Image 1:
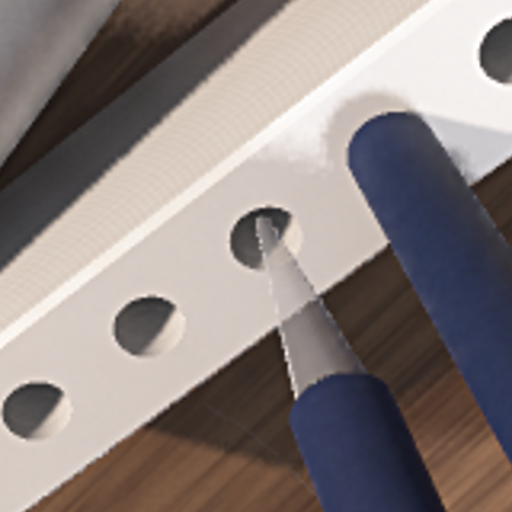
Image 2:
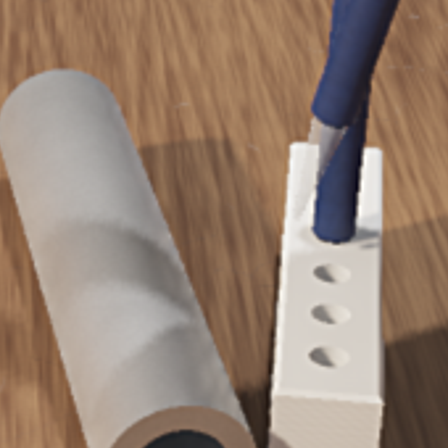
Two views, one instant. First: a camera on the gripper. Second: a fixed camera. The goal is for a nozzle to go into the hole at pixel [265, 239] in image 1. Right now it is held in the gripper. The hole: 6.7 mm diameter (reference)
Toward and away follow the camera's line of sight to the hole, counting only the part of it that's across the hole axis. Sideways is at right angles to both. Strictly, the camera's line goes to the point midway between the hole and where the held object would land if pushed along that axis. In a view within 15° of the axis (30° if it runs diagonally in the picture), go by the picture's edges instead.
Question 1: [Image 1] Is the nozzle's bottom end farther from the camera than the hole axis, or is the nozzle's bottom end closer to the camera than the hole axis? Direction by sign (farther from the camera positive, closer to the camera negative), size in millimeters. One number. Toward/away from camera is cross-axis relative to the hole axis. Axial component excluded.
-7.5
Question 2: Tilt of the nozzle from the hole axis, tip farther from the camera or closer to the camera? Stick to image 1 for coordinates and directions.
closer
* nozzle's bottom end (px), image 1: [262, 220]
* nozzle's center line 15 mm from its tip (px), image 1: [314, 346]
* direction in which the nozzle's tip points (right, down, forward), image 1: [-0.10, -0.57, 0.81]
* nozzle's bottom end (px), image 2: [296, 217]
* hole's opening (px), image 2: [331, 273]
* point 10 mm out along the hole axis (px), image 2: [337, 223]
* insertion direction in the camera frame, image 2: [-0.03, 0.85, 0.52]
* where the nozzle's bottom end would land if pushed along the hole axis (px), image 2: [292, 262]
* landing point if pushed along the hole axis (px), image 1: [241, 171]
